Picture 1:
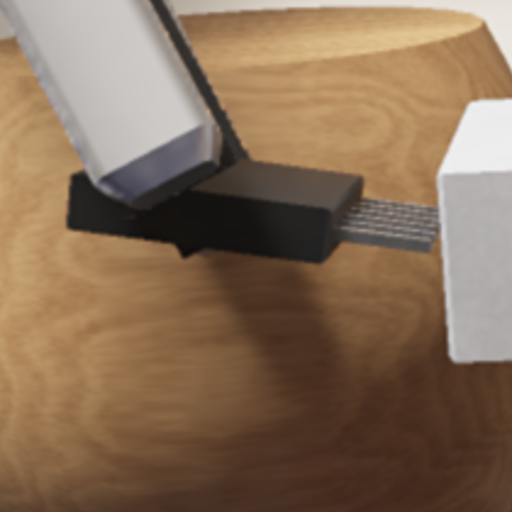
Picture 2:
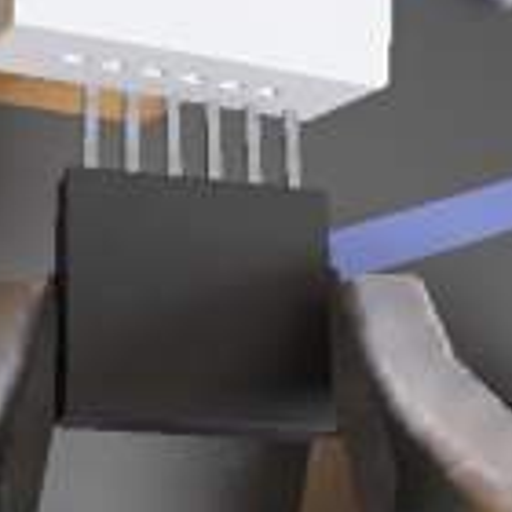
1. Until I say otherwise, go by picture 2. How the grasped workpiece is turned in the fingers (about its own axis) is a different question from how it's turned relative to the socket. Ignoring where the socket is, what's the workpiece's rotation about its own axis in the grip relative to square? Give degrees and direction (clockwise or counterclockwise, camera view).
17.6° clockwise
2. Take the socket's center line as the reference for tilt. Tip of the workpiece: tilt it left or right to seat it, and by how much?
Right by 4.3°
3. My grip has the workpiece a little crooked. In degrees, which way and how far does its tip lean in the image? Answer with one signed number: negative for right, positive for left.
4.3°
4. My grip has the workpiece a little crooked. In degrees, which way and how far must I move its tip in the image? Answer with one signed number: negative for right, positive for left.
-4.3°
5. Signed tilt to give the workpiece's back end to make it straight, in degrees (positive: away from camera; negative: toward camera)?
+9.9°
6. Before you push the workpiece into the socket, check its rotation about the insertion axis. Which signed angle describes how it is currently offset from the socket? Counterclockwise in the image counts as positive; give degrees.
+5.4°
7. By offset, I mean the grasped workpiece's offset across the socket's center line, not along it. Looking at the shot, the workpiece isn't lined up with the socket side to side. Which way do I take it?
Left
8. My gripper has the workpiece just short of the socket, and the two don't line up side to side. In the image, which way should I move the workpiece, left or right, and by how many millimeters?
Left, 1.6 mm
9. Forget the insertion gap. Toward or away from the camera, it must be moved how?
Toward the camera
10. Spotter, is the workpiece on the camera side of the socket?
No
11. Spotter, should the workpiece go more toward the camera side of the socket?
Yes
